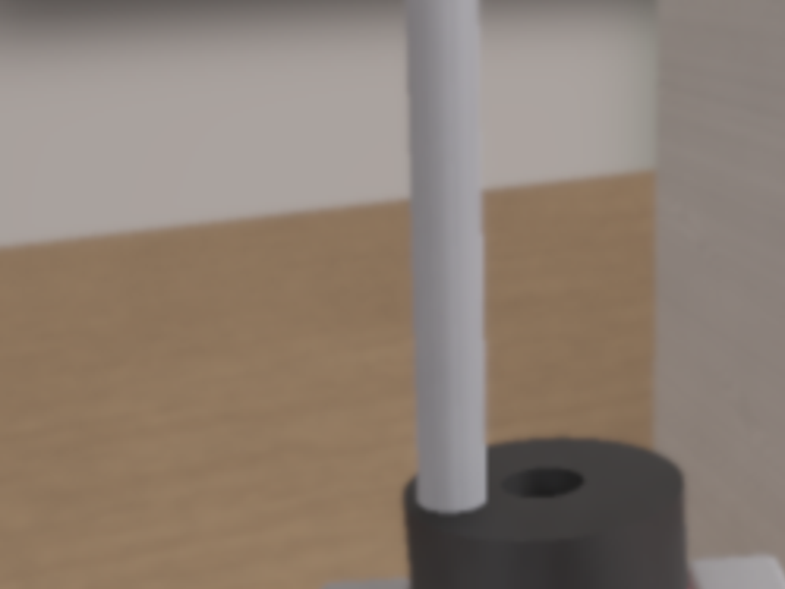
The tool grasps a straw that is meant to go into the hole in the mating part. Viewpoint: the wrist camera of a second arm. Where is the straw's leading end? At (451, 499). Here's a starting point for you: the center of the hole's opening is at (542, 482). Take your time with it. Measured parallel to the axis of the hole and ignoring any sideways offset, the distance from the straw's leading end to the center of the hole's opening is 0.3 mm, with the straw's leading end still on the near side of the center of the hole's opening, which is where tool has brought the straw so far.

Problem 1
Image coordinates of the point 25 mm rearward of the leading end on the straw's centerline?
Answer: (443, 81)

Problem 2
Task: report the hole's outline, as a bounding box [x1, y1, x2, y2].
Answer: [501, 467, 584, 498]

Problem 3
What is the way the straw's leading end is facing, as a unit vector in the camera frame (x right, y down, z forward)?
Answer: [0.01, 0.98, 0.17]

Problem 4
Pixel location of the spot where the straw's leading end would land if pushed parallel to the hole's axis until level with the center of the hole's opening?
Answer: (452, 503)

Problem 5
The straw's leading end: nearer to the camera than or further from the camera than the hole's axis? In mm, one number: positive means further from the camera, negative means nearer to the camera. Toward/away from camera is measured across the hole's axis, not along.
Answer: -2.4

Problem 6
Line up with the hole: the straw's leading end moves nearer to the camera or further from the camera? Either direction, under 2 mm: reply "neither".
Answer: further

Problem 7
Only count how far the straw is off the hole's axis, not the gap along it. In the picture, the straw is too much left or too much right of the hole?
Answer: Too much left

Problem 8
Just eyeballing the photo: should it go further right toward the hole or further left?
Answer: It should go further right.

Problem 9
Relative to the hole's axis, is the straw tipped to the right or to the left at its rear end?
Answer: right

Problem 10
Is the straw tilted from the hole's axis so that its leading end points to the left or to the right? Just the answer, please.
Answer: left

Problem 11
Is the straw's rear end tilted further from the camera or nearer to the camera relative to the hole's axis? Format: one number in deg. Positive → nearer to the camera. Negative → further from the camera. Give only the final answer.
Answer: -2
